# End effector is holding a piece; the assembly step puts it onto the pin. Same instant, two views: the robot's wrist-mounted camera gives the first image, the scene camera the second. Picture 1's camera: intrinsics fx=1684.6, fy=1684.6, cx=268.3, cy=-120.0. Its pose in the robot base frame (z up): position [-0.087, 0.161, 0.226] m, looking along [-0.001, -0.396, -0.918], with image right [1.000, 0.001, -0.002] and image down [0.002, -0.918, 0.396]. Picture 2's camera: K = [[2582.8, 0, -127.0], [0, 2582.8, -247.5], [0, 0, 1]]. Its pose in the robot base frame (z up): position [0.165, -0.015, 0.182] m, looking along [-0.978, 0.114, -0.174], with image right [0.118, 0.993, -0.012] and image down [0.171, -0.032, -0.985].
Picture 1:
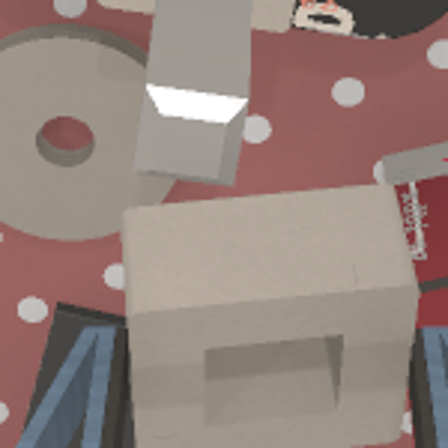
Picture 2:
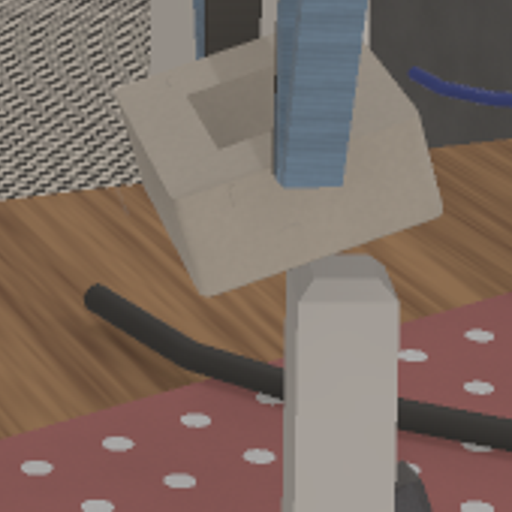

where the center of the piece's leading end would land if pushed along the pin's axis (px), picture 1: [257, 214]
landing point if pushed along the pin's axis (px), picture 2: [286, 295]
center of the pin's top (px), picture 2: [342, 266]
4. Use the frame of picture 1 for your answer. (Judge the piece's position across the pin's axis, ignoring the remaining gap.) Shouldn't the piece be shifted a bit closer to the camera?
Yes
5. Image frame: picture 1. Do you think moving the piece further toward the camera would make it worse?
No
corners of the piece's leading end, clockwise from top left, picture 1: [119, 205], [395, 180], [378, 340], [129, 366]
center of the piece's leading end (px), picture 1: [256, 277]
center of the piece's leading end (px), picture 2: [287, 198]
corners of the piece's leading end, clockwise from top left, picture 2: [140, 181], [364, 104], [447, 216], [202, 301]
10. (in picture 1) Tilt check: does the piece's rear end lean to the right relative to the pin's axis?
yes
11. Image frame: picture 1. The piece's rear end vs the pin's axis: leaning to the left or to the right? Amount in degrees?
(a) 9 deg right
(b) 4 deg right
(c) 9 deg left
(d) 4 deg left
a
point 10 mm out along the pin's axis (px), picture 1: [184, 202]
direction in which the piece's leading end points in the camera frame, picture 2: [0.29, 0.90, 0.33]
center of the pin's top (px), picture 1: [189, 147]
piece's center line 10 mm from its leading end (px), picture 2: [264, 117]
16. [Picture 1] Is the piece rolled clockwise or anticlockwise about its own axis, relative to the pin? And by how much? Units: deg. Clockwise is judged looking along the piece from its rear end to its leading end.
anticlockwise, 9 deg
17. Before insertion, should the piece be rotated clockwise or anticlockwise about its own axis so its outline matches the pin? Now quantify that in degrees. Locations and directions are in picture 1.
clockwise, 9 deg
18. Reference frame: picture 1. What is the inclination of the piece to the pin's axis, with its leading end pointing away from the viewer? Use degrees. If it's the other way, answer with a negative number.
-17
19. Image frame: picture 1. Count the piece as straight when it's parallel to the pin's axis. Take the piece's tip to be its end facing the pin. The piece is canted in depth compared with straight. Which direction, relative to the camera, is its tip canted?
Toward the camera
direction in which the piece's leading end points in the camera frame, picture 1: [-0.13, -0.65, 0.75]
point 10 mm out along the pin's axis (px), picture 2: [344, 179]
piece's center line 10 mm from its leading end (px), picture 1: [270, 363]
